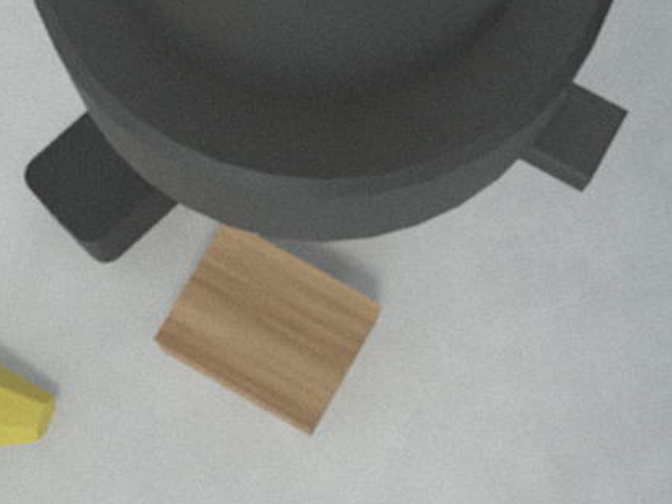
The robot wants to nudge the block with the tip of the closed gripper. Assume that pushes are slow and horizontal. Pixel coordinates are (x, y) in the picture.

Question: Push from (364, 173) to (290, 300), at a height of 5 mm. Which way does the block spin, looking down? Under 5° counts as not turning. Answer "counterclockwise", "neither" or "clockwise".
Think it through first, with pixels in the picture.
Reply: In the picture, it goes mostly down.
The center of mass is at (269, 330).
The push's line passes through the center of mass.
Pushing down, through the center of mass, slides it with almost no turn.
Answer: neither
